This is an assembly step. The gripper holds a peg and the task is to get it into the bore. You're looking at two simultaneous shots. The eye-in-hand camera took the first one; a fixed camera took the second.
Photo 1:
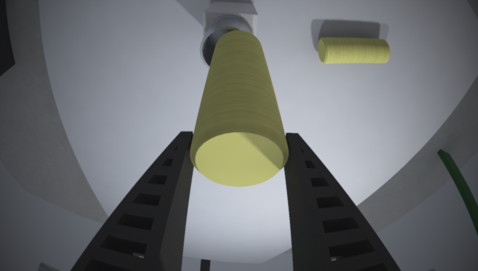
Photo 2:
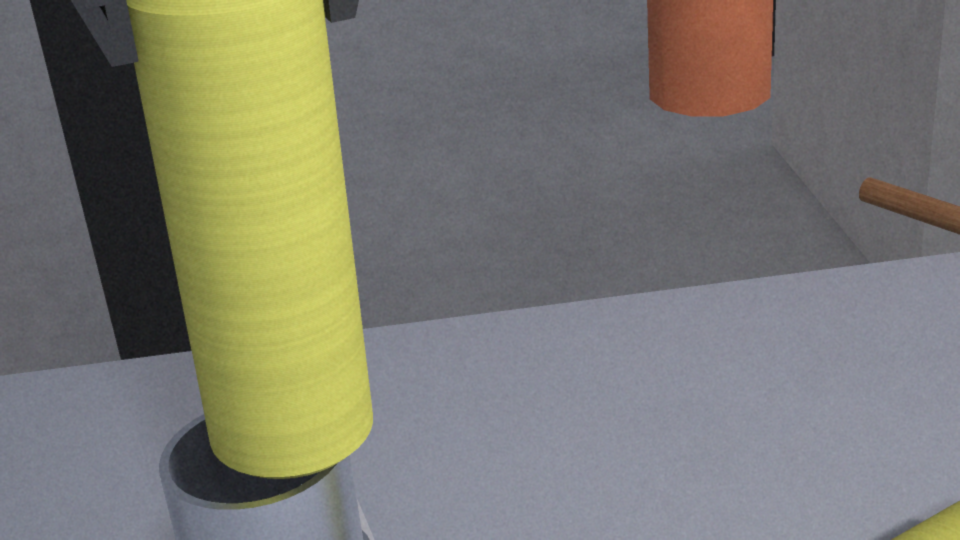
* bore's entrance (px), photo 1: (226, 51)
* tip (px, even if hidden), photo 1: (238, 51)
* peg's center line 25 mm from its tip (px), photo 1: (238, 67)
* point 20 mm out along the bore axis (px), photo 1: (224, 63)
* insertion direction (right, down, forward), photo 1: [0.01, -0.69, 0.72]
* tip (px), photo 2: (293, 434)
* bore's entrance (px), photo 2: (253, 449)
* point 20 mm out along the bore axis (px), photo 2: (235, 362)
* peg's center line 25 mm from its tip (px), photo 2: (275, 325)
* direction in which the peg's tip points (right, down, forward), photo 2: [0.06, 0.87, 0.49]
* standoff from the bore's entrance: 0.5 mm
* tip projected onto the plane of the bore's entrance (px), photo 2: (293, 436)
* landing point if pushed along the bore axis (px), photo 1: (238, 51)
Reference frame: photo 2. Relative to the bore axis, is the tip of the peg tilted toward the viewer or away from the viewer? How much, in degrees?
1 deg away
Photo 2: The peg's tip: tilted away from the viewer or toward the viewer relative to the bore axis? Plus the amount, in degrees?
1 deg away
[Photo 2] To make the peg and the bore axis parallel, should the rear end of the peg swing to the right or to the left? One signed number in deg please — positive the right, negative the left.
-1
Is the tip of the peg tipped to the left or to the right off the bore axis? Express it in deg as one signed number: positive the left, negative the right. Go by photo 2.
1
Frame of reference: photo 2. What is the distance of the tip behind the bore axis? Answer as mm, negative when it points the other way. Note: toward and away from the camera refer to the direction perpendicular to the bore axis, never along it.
1.6
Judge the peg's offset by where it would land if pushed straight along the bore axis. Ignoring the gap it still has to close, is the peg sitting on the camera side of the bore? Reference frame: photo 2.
No
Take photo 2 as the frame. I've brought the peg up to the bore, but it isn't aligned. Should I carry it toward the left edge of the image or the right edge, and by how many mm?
The left edge, 8.0 mm
